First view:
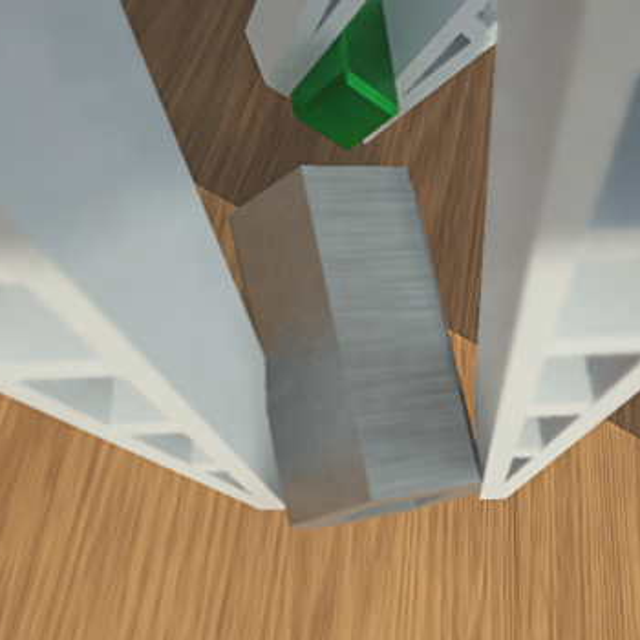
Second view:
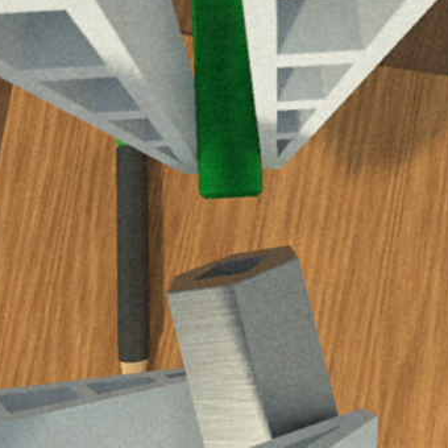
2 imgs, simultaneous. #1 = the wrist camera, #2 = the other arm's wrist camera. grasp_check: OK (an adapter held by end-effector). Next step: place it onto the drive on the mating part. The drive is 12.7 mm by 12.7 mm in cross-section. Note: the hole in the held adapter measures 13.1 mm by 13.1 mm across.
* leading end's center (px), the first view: (329, 212)
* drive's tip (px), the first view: (347, 118)
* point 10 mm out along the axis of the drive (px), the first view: (354, 168)
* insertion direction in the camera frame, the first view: [-0.14, -0.93, 0.35]
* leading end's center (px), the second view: (232, 267)
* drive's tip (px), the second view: (232, 197)
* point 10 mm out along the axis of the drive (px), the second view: (234, 246)
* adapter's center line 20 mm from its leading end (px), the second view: (255, 357)
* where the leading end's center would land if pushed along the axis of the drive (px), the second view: (229, 196)
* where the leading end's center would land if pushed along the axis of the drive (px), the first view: (320, 136)
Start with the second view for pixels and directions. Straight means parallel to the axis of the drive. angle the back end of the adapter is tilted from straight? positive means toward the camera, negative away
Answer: -3.2°
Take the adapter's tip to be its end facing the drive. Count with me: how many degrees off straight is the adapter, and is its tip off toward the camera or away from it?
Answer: 3.2 degrees, toward the camera.
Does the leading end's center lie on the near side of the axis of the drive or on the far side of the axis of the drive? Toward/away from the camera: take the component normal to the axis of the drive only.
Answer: far side
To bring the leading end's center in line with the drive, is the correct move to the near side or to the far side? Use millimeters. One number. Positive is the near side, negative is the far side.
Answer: 5.8
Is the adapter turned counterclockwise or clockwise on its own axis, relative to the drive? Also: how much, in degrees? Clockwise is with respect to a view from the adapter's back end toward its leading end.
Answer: 28.6° counterclockwise
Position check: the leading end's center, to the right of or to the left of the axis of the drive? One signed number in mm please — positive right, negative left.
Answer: -0.5
